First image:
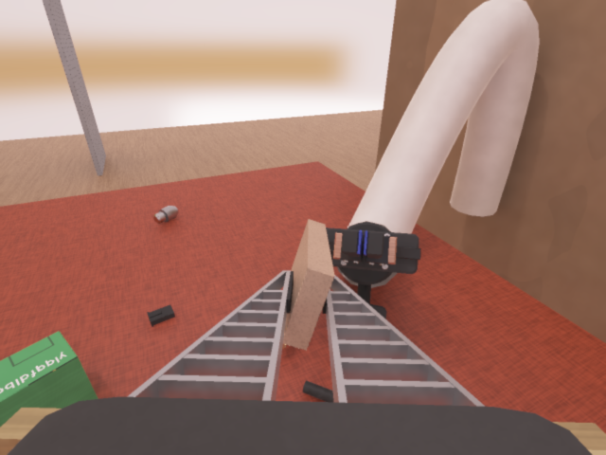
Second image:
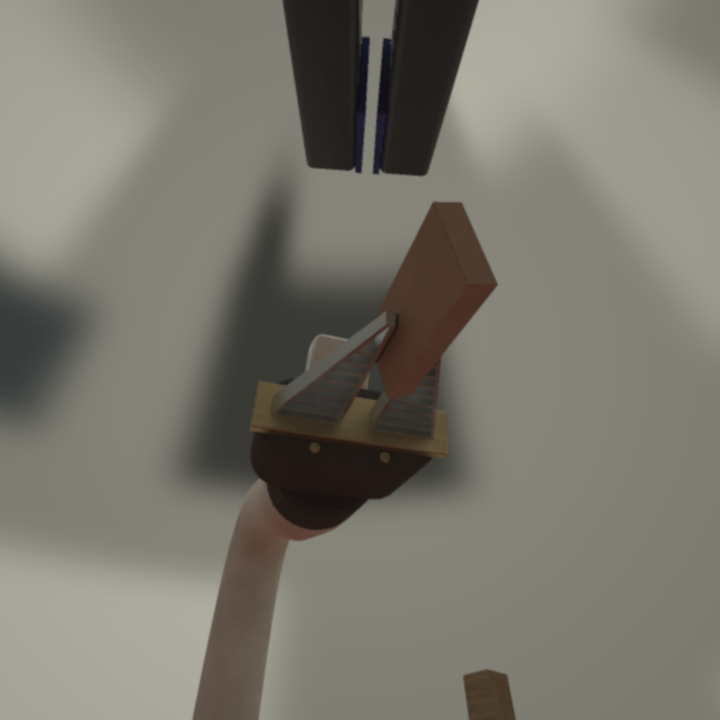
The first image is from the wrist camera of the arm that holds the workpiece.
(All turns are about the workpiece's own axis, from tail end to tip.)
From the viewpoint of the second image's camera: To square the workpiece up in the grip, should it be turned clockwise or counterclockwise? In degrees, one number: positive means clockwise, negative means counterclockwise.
17.1

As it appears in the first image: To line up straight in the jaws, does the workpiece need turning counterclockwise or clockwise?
counterclockwise
